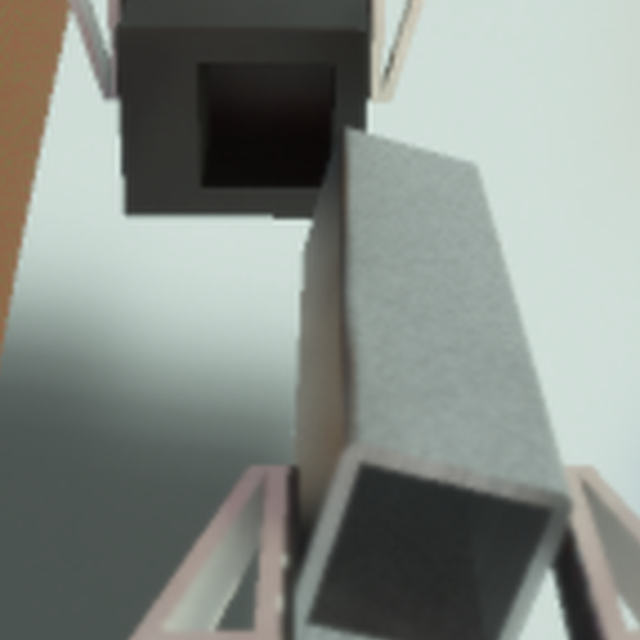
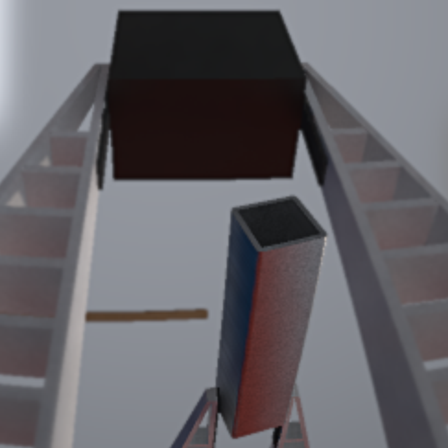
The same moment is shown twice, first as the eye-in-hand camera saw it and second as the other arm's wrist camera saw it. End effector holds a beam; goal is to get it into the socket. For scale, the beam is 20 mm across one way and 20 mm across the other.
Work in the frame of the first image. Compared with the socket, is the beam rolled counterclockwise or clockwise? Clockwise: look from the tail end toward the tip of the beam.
clockwise

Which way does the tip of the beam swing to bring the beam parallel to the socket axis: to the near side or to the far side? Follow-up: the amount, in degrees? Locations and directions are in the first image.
6 degrees to the near side

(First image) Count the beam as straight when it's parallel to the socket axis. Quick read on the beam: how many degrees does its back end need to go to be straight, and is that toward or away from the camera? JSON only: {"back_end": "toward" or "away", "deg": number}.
{"back_end": "away", "deg": 6}

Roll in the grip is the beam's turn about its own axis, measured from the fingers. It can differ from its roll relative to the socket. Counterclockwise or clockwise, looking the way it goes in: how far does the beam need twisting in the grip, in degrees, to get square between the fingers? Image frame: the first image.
counterclockwise, 16 degrees

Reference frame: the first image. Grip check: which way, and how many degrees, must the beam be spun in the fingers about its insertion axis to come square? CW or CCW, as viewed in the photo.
CCW 16°
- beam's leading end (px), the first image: [390, 212]
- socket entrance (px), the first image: [266, 127]
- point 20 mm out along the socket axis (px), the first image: [261, 182]
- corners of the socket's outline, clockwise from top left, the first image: [196, 63], [335, 63], [333, 189], [200, 188]
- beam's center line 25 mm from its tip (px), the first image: [398, 283]
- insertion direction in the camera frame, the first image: [-0.02, -0.49, 0.87]
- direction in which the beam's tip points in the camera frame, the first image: [-0.01, -0.39, 0.92]
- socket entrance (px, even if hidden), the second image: [215, 137]
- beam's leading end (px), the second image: [278, 222]
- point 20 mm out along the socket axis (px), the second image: [211, 200]
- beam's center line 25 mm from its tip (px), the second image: [269, 289]
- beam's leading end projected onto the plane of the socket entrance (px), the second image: [291, 135]
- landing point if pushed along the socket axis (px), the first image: [383, 130]
